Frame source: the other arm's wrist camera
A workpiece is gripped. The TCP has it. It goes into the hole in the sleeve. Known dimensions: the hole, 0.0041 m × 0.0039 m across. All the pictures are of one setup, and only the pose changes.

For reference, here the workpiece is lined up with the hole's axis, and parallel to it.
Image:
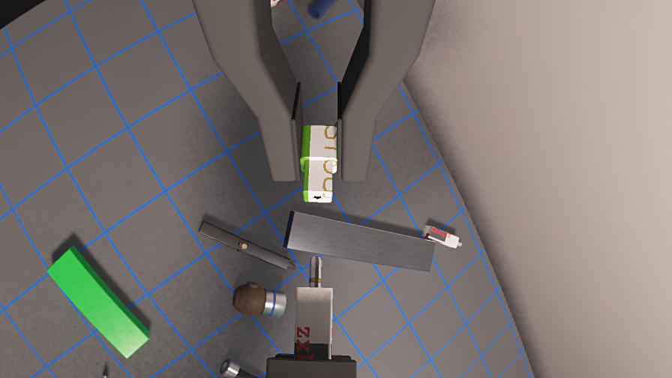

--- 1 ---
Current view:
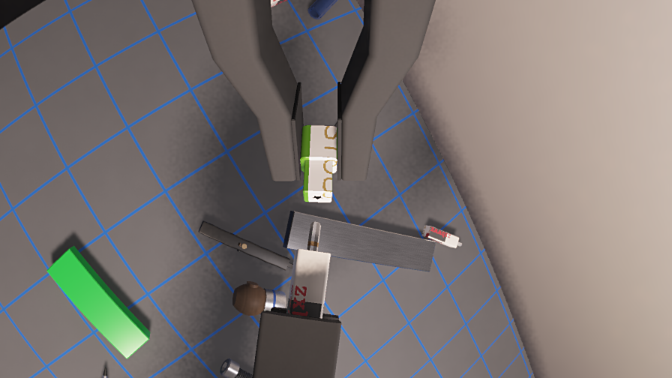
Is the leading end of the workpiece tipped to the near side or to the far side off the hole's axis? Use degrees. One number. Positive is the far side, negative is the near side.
-7
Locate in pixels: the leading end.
(316, 222)
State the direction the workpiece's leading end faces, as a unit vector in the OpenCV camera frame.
[0.12, -0.96, 0.25]

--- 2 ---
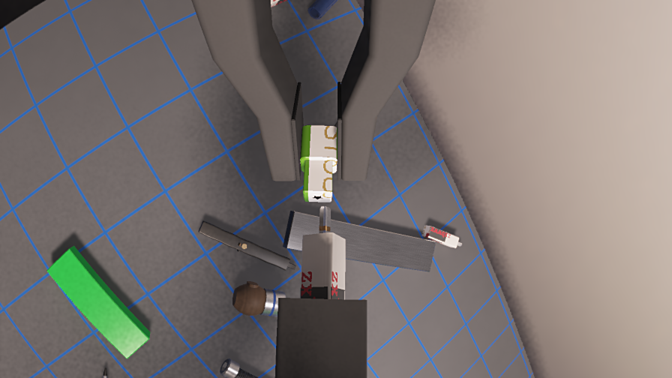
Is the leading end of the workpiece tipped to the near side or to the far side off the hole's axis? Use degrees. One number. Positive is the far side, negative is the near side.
0
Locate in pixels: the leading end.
(325, 207)
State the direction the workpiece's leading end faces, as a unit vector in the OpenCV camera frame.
[0.02, -0.93, 0.36]

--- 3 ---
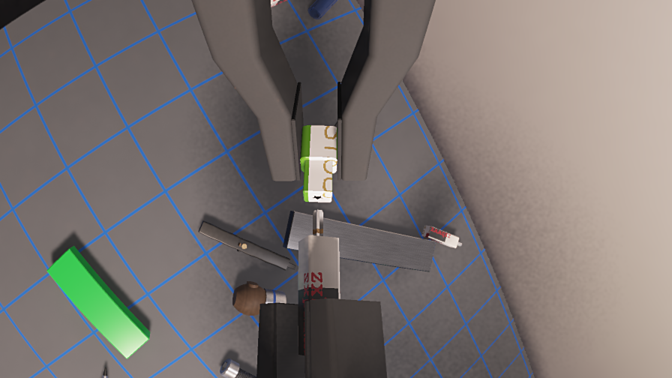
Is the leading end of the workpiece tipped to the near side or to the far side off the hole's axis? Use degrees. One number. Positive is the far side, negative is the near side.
0
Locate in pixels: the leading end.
(318, 210)
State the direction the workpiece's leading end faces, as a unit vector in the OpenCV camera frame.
[-0.02, -0.93, 0.36]

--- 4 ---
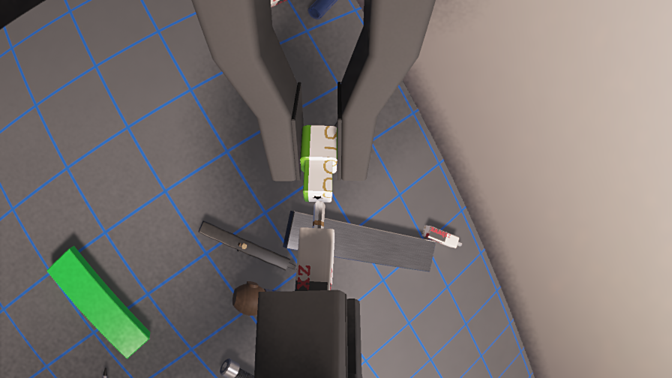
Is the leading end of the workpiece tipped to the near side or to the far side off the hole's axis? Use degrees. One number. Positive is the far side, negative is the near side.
-2
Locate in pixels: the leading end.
(319, 201)
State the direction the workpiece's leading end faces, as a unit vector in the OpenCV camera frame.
[0.05, -0.94, 0.33]
